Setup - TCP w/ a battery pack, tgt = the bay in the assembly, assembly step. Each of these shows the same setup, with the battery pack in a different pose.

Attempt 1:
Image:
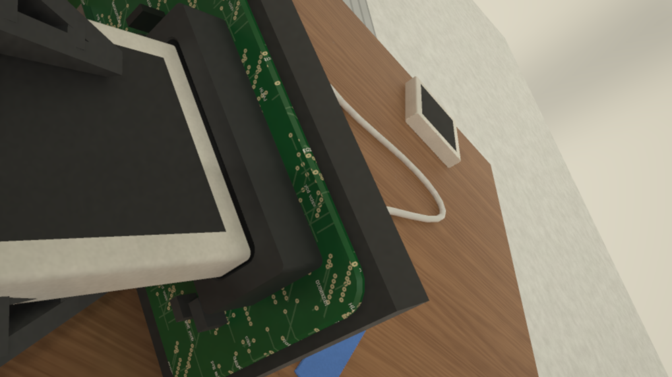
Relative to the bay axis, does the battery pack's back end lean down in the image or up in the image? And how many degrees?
0°
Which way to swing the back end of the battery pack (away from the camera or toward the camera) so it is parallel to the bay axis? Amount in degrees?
0°
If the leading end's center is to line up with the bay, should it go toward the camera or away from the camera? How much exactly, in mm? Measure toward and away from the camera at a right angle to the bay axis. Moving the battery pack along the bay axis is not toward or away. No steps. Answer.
1 mm away
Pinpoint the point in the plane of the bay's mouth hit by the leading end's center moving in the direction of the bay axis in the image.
(196, 156)

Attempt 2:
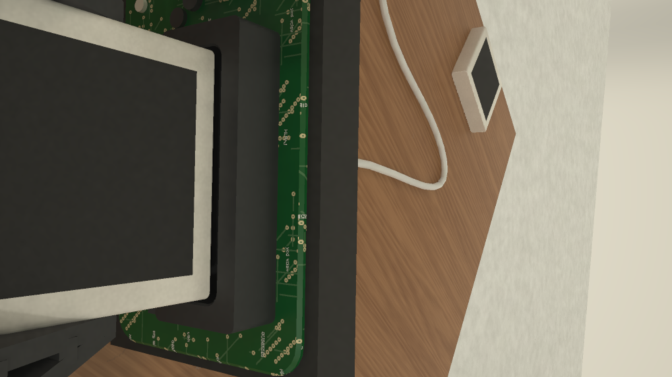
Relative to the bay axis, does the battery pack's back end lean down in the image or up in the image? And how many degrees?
0°
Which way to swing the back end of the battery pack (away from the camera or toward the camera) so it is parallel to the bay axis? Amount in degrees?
0°
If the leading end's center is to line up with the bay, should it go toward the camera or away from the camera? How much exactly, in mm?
0 mm
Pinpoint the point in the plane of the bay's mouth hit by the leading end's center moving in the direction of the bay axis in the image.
(195, 174)

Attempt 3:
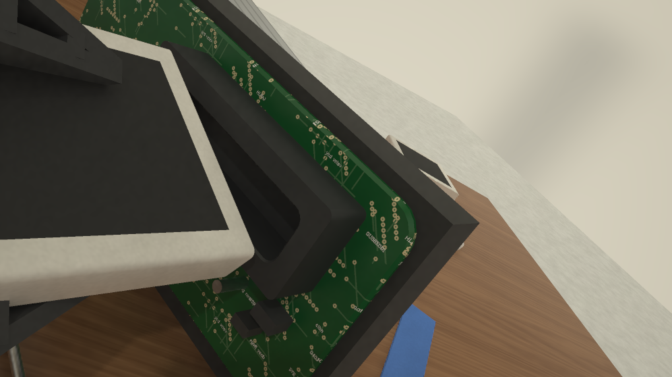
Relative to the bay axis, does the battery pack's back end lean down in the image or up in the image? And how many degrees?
0°
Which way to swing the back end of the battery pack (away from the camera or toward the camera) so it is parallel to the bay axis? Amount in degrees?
0°
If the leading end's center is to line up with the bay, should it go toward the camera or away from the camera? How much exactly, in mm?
1 mm away
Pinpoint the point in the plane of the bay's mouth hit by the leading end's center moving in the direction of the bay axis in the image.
(215, 159)
